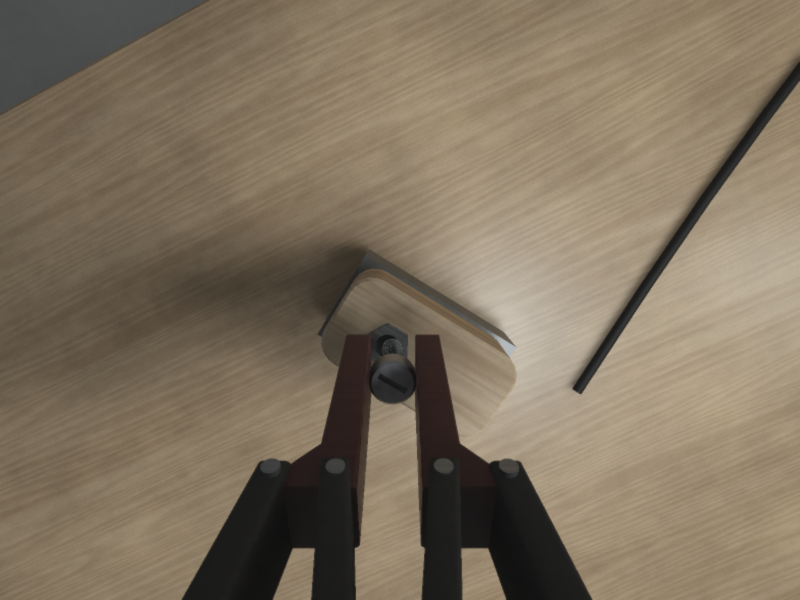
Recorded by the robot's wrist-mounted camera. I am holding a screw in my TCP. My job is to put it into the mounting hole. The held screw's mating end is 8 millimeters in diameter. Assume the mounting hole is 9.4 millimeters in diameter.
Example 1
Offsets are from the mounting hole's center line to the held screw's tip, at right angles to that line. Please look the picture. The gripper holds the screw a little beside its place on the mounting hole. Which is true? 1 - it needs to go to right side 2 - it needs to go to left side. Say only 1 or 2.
2

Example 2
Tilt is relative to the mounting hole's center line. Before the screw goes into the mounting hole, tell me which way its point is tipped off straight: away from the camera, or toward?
Toward

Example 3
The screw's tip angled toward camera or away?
toward

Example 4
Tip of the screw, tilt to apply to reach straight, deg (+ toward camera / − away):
-3°
